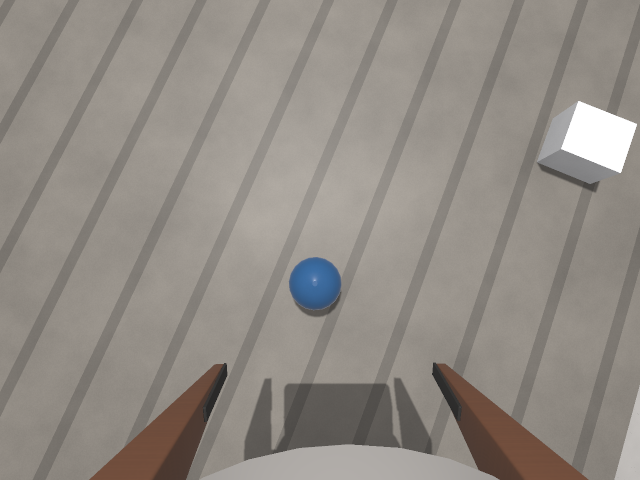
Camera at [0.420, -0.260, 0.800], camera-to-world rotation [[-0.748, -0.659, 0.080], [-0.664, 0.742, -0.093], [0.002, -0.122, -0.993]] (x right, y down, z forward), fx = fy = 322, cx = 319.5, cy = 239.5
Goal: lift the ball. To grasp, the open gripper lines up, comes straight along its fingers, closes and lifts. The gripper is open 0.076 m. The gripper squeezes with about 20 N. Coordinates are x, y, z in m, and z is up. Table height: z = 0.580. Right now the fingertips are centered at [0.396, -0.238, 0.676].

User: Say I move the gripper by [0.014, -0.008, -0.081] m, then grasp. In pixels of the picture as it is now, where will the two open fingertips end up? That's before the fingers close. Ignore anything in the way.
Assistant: [256, 308] and [378, 307]

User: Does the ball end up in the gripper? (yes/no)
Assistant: no
